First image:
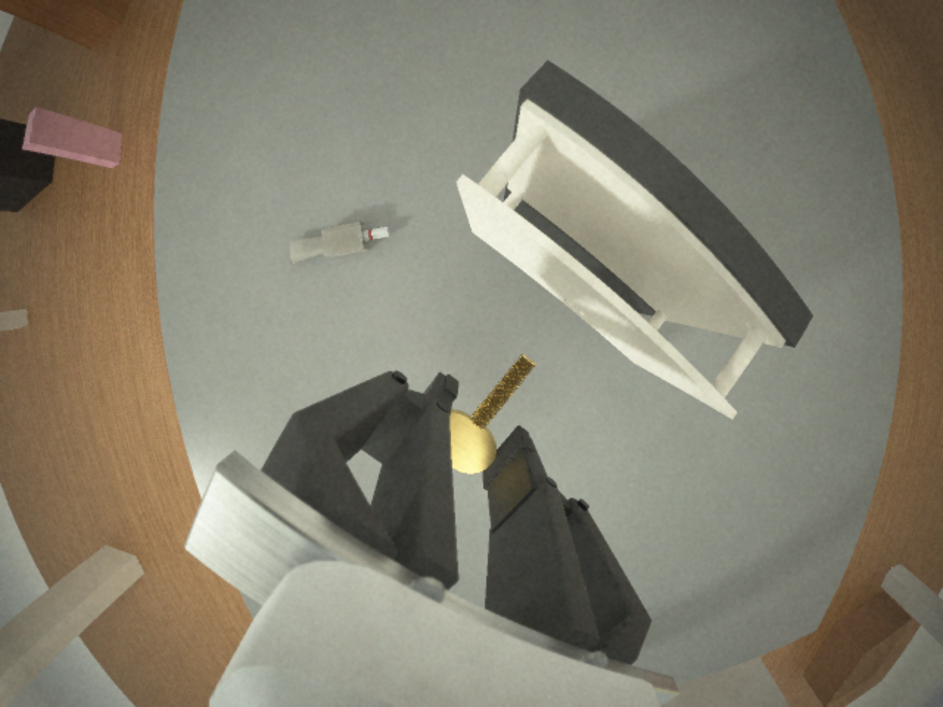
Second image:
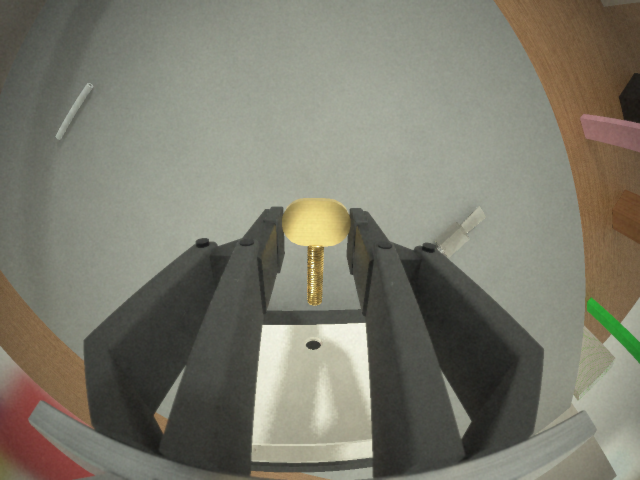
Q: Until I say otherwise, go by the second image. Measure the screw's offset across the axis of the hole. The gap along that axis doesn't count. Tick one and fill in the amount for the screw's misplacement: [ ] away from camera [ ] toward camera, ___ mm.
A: Away from camera, 5.4 mm

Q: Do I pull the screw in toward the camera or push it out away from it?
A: Pull it in toward the camera, 5.4 mm.

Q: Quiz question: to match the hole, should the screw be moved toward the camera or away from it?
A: Toward it
